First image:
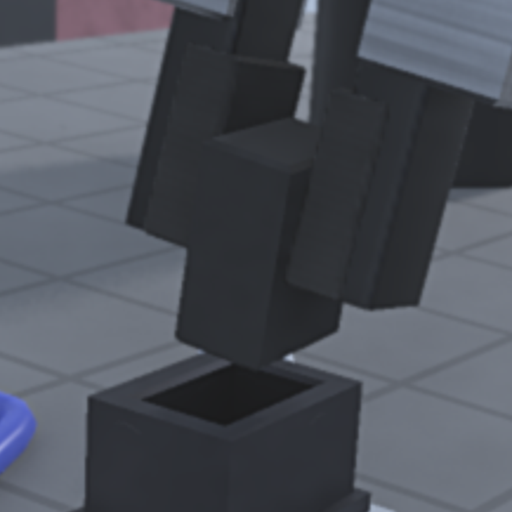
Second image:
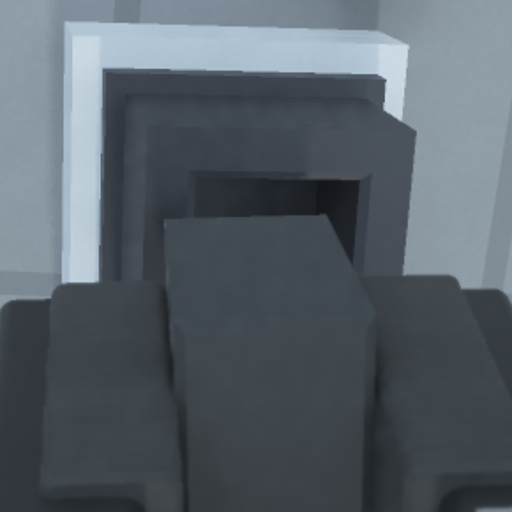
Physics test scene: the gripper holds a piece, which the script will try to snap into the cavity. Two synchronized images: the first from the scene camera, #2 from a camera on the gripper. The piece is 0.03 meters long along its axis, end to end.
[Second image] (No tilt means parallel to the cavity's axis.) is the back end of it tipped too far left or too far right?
left

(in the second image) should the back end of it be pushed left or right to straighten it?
right

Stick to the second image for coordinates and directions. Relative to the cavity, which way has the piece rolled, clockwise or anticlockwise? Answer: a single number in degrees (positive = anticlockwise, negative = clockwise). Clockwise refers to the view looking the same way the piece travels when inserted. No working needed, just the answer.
4

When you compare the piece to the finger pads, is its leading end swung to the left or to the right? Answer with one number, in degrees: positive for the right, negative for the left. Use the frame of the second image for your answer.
1
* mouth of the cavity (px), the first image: (229, 388)
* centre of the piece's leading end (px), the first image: (257, 339)
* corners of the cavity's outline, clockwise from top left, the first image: (135, 396), (234, 357), (319, 381), (223, 423)
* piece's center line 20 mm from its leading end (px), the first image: (279, 209)
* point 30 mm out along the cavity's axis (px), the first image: (240, 190)
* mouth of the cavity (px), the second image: (272, 306)
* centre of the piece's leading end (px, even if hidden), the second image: (245, 338)
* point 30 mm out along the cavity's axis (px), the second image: (349, 420)
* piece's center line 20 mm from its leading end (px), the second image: (263, 420)
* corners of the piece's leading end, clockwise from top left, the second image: (173, 225), (315, 221), (312, 443), (179, 447)
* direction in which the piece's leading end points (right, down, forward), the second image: [-0.05, -0.37, 0.93]
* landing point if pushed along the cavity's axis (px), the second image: (229, 309)
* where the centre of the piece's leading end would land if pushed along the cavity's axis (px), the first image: (254, 395)
